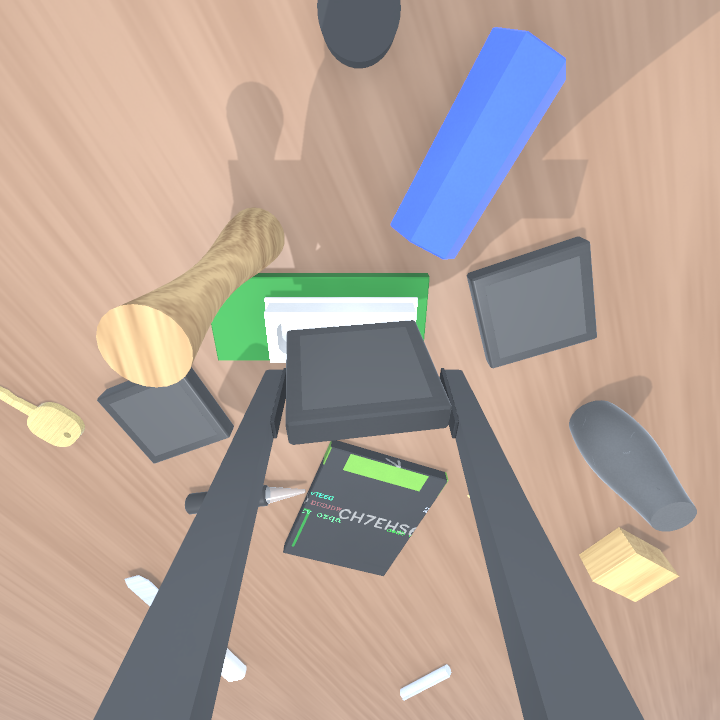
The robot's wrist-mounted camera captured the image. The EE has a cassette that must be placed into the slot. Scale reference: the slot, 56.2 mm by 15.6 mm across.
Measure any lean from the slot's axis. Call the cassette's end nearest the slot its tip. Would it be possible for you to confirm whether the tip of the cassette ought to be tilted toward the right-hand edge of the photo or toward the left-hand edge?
It ought to be tilted toward the right-hand edge.
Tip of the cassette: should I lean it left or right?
Right.
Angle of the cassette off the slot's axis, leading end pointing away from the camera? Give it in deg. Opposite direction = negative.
-10
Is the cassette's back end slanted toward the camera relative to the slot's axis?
No
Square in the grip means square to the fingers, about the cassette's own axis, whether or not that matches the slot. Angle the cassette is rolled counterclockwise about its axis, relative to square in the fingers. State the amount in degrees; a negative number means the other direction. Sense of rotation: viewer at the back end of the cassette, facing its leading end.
0
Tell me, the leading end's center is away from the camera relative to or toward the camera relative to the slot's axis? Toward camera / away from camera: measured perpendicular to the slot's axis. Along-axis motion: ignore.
Toward
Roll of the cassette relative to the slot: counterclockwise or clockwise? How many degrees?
1° counterclockwise
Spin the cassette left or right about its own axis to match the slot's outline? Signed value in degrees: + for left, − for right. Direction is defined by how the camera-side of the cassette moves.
-1
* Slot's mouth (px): (340, 338)
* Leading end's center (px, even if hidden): (352, 334)
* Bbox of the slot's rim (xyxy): [276, 322, 404, 354]
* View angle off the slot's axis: 26°
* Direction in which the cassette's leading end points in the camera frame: [-0.13, -0.63, 0.76]
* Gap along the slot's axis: 15 mm
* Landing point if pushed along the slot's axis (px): (352, 319)
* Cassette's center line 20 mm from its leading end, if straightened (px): (351, 359)
